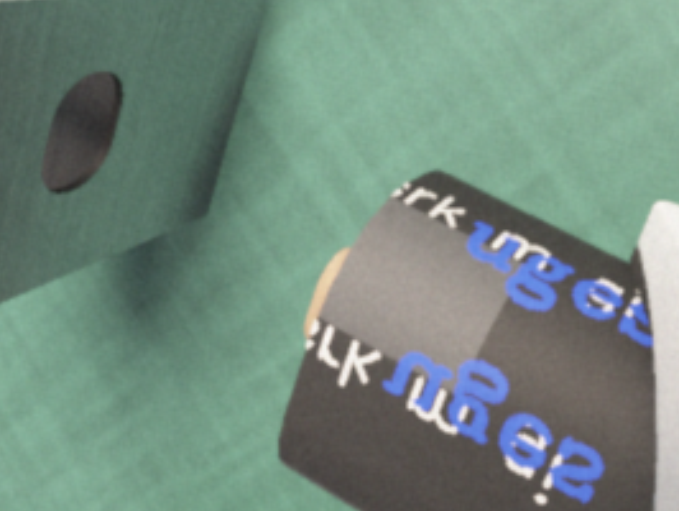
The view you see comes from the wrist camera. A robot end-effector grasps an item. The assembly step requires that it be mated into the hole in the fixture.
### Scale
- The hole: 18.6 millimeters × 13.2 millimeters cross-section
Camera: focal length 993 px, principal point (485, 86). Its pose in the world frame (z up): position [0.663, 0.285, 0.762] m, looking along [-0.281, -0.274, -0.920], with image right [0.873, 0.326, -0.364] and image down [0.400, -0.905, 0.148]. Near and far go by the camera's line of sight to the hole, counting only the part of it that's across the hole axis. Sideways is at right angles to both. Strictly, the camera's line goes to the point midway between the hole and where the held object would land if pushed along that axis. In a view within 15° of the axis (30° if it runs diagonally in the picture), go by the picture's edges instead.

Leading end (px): (329, 292)
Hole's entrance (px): (83, 132)
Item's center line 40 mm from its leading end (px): (611, 449)
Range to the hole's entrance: 14.7 cm
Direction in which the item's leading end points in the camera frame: [-0.87, -0.40, 0.28]
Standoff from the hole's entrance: 41.0 mm
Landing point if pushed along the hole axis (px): (87, 158)
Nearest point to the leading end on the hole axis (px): (331, 267)
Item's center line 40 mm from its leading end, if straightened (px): (611, 449)
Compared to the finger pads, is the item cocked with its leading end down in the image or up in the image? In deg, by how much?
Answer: 0°
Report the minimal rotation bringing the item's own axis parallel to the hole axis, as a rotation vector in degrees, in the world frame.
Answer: [0, 0, 0]
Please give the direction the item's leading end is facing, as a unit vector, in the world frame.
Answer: [-1.00, 0.00, 0.00]
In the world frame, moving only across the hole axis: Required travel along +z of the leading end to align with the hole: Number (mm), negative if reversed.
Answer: 2.0
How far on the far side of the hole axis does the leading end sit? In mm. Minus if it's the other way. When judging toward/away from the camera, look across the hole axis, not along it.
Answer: 4.0
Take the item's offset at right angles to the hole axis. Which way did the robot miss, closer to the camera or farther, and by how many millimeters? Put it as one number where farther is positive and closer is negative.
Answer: +4.0 mm
